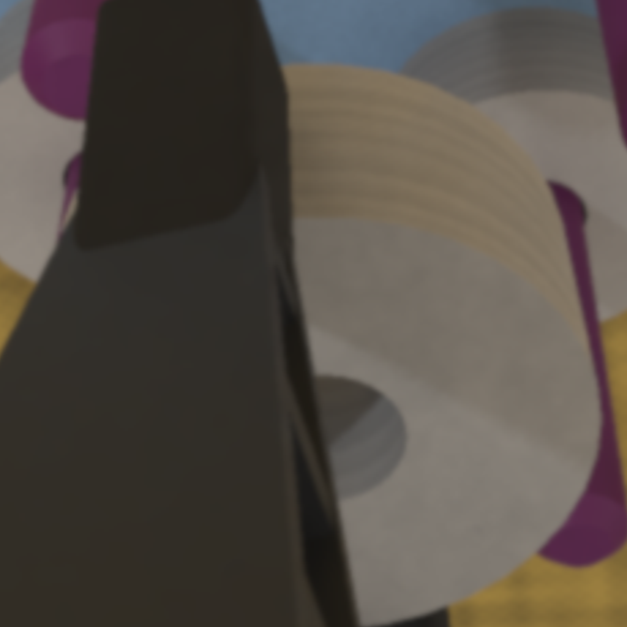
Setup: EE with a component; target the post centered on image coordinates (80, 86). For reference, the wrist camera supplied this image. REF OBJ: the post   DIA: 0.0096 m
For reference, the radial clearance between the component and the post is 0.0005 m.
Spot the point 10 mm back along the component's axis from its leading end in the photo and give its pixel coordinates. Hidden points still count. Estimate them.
[316, 373]
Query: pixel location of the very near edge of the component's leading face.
[341, 62]
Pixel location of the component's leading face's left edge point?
[58, 255]
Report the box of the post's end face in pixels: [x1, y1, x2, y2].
[42, 54, 118, 116]
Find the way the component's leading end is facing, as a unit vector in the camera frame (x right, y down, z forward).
[-0.02, -0.56, 0.83]
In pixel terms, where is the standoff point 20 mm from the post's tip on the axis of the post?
[49, 259]
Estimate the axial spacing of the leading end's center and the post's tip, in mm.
20.1 mm
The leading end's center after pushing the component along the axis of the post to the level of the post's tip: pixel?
[314, 97]
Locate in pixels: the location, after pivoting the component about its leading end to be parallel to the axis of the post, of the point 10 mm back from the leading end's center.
[309, 377]
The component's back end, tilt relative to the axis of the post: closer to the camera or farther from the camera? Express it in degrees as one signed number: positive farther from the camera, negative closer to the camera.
-2.1
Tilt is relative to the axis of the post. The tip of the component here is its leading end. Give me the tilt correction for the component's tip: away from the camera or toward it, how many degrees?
Toward the camera, 2.1°
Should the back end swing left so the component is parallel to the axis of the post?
Yes
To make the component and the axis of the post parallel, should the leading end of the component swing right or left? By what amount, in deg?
Right, 2.1°
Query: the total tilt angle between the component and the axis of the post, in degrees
3.0°
